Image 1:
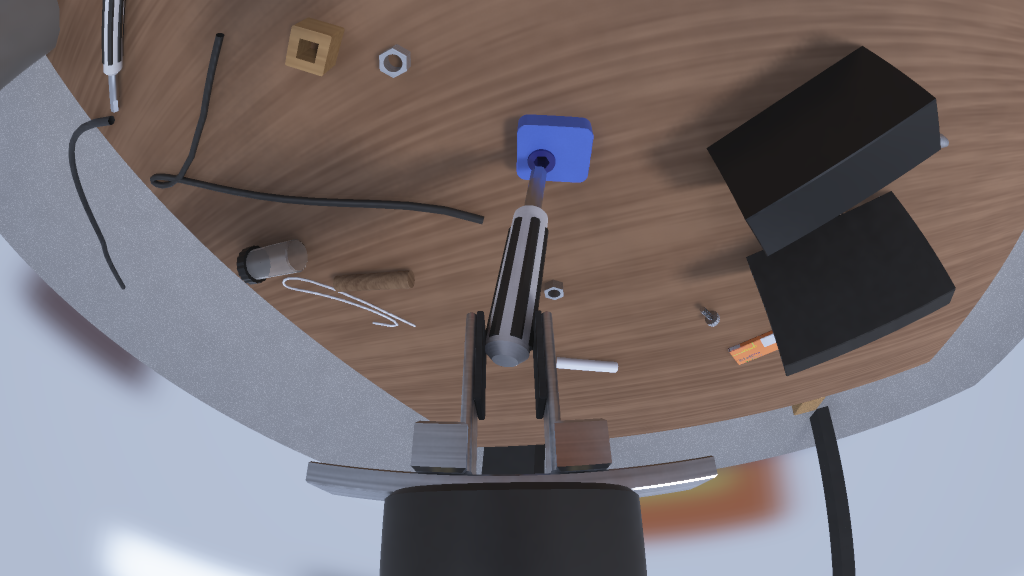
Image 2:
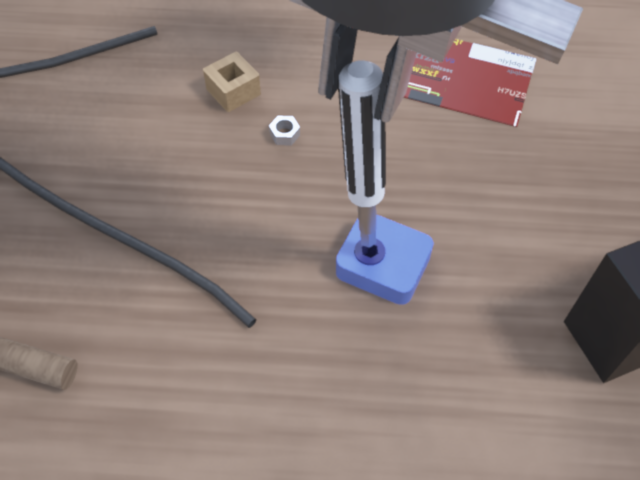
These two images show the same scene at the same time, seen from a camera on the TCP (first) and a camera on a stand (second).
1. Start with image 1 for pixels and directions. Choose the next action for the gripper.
Swing the gripped object's back end 5.0° right, pivoting on its leading end. Shift the gripped object 0.0011 m right. Then push it straight in.
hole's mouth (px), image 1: (541, 162)
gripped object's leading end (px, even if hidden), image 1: (539, 171)
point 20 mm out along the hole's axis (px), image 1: (541, 187)
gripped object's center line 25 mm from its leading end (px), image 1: (533, 205)
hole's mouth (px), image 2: (369, 250)
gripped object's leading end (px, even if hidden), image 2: (368, 240)
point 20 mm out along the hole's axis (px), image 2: (372, 224)
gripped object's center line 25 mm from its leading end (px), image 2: (366, 205)
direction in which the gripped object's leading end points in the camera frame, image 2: [0.08, 0.55, 0.83]
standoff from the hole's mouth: 0.0074 m
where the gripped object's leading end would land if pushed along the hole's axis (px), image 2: (367, 250)
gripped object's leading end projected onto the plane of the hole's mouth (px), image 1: (539, 163)
